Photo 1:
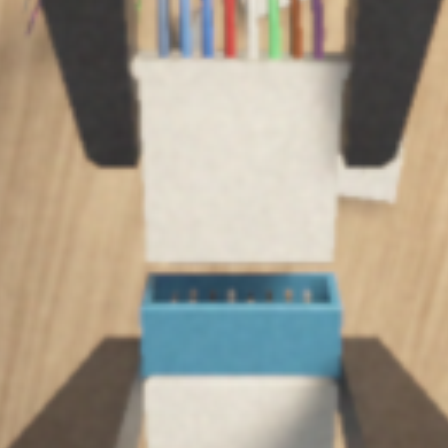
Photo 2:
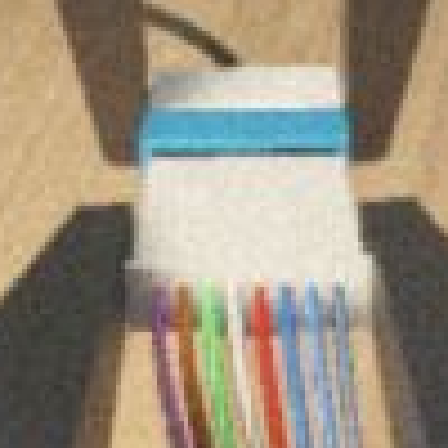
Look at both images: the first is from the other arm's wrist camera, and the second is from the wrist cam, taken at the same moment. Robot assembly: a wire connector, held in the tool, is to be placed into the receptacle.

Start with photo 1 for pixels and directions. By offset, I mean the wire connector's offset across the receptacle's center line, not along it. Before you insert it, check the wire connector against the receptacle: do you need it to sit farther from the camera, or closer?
Farther
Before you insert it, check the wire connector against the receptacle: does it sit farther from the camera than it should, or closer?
Closer
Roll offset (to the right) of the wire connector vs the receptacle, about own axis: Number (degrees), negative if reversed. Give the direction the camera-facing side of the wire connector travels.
0
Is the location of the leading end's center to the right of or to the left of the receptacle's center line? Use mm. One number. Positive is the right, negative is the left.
-0.2
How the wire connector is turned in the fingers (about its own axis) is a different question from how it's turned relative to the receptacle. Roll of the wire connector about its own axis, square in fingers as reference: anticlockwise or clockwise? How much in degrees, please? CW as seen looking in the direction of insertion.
0 degrees
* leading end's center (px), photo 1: (240, 252)
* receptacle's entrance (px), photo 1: (241, 288)
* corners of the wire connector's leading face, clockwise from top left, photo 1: (152, 241), (327, 242), (332, 264), (147, 263)
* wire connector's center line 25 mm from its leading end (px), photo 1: (241, 86)
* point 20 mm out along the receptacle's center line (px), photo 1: (241, 167)
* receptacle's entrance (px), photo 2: (245, 177)
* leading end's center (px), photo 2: (247, 183)
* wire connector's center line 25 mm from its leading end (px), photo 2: (247, 280)
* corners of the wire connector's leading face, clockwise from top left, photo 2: (150, 157), (343, 155), (342, 208), (153, 210)
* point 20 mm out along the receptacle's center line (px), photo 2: (247, 242)
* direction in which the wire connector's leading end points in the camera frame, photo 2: [0.02, -0.43, 0.90]
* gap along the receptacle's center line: 7.5 mm
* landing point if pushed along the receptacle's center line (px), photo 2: (246, 161)
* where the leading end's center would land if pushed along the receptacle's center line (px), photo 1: (240, 296)
